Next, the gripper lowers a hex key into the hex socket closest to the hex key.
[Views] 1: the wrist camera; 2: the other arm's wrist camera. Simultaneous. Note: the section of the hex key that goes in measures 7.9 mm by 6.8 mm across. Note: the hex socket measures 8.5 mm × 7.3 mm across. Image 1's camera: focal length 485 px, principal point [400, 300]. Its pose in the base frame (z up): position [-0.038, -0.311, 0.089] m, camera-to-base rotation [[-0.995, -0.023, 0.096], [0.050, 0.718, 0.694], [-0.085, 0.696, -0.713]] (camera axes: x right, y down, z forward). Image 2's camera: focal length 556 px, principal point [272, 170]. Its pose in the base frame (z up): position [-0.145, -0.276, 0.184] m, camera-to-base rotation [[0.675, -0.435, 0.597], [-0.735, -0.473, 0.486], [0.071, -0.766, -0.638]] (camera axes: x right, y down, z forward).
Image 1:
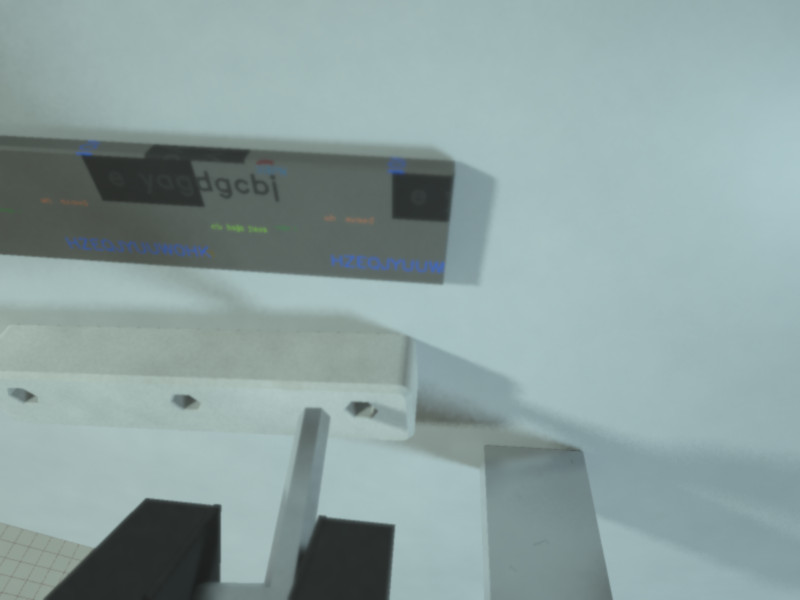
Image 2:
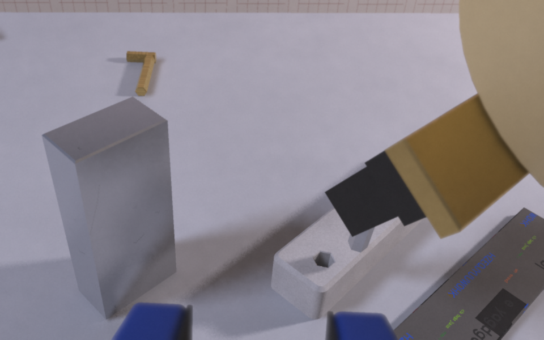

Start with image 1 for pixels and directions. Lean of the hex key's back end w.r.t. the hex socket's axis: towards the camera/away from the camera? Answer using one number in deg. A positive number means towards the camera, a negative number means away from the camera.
7.0
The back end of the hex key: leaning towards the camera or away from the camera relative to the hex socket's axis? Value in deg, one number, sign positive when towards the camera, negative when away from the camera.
7.0
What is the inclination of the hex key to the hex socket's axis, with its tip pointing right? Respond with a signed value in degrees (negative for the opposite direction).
-3.4
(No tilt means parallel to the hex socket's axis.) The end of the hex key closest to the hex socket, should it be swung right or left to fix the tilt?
It should be swung right.
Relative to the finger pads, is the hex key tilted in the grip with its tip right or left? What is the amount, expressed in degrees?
5.1° left
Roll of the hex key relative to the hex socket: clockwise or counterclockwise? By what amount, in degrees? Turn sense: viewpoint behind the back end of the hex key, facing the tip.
4.7° clockwise
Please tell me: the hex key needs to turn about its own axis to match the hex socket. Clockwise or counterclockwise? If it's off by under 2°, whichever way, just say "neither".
Counterclockwise
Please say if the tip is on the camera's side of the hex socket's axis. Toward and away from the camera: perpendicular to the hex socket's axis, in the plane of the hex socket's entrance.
Yes
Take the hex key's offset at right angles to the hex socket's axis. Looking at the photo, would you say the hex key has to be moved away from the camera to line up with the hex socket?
Yes
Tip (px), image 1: [314, 415]
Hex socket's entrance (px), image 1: [361, 410]
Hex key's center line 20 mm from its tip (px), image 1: [301, 490]
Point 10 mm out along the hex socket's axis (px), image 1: [355, 444]
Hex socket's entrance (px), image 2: [324, 259]
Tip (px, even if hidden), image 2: [357, 244]
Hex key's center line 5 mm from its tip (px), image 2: [359, 237]
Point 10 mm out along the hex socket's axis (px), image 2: [327, 241]
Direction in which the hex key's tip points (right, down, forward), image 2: [-0.09, 0.67, 0.74]
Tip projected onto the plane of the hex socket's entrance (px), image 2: [354, 256]
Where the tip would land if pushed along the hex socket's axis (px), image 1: [320, 391]
